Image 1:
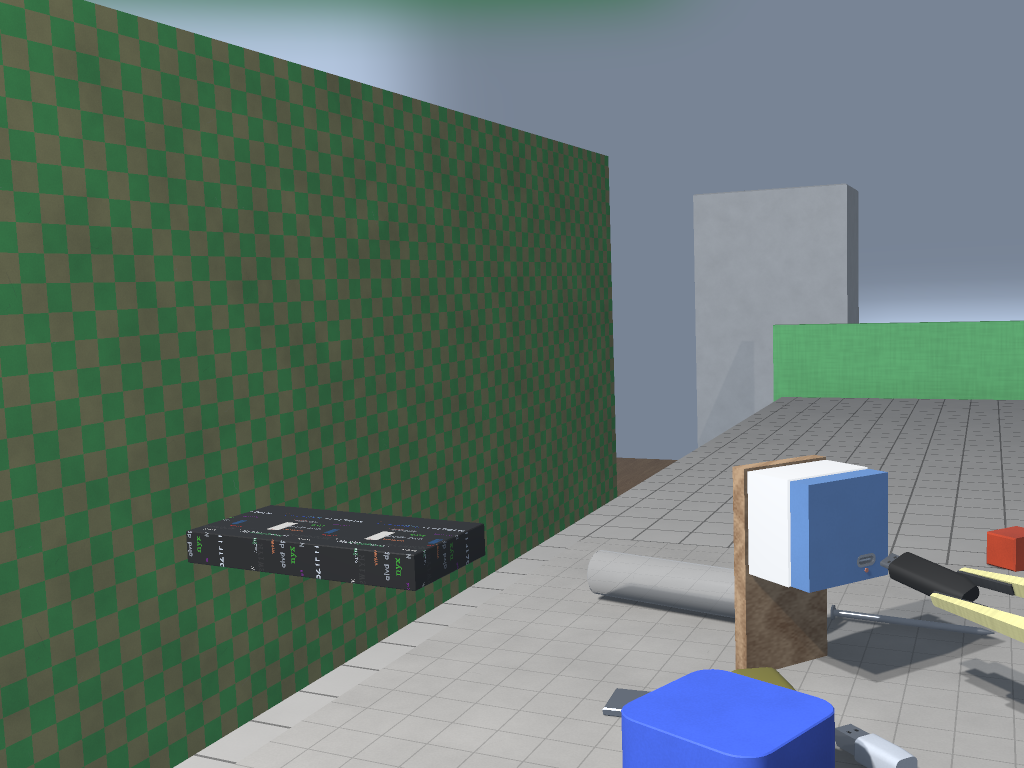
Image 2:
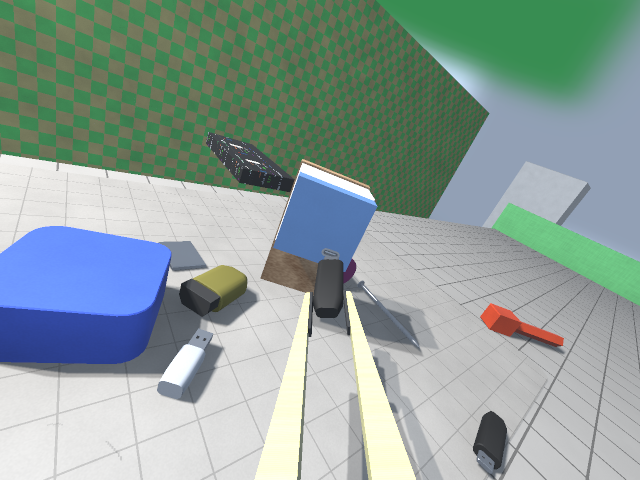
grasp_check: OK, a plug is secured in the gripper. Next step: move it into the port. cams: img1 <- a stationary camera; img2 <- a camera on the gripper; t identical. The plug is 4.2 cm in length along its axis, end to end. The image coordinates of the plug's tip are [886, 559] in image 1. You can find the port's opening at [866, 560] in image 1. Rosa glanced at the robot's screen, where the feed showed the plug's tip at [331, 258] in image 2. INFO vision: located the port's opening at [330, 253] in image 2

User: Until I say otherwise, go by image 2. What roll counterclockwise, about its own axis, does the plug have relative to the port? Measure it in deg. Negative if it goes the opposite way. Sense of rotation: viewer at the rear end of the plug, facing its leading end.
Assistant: +24
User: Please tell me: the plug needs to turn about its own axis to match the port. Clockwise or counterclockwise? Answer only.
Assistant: clockwise
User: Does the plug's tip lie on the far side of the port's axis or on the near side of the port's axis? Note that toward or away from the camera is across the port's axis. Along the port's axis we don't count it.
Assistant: near side
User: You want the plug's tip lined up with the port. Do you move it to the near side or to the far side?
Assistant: far side
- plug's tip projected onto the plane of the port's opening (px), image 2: [330, 248]
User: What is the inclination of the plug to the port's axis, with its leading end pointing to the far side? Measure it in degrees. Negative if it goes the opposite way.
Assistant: -5
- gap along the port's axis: 12 mm
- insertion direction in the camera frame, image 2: [-0.02, -0.42, 0.91]
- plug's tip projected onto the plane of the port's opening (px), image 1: [864, 553]
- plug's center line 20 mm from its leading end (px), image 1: [924, 576]
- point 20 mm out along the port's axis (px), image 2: [331, 270]
